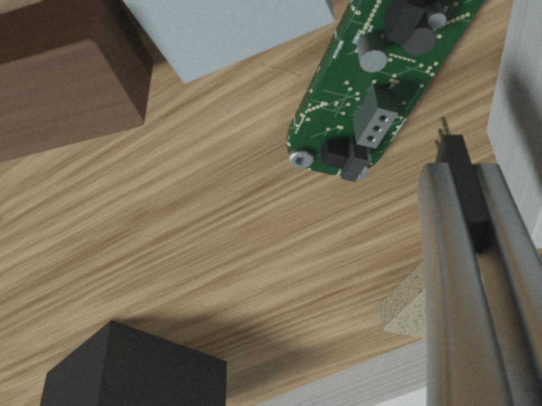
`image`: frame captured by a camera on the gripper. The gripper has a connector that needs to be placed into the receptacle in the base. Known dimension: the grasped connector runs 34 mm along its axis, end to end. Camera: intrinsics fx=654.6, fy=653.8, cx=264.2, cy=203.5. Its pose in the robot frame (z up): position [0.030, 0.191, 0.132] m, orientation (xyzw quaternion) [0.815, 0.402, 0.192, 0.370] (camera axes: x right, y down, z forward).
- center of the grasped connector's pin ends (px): [440, 130]
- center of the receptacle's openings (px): [376, 128]
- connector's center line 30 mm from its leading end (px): [467, 224]
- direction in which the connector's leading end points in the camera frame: [0.00, -0.72, 0.70]
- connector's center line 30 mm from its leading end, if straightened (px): [468, 230]
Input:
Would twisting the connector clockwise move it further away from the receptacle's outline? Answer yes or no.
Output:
No
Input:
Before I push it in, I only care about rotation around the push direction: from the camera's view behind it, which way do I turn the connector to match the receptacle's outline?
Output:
Clockwise
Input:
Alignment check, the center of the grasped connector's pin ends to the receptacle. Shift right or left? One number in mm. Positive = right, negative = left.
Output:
-14.3
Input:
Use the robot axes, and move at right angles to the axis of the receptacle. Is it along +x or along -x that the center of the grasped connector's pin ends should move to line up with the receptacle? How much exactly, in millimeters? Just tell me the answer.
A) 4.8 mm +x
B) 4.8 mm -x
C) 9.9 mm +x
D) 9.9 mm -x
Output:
B
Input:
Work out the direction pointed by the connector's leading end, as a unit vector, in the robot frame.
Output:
[0.06, -0.02, -1.00]
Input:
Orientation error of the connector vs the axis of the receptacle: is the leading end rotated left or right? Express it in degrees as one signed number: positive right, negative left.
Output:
0
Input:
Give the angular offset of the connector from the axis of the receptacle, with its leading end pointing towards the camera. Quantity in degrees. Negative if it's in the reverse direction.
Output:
-4
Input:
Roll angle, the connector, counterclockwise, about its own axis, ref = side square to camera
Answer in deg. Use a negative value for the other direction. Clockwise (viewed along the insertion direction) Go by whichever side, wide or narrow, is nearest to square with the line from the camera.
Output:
-23
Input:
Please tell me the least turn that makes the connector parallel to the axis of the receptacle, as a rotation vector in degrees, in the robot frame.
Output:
[1, 3, 0]
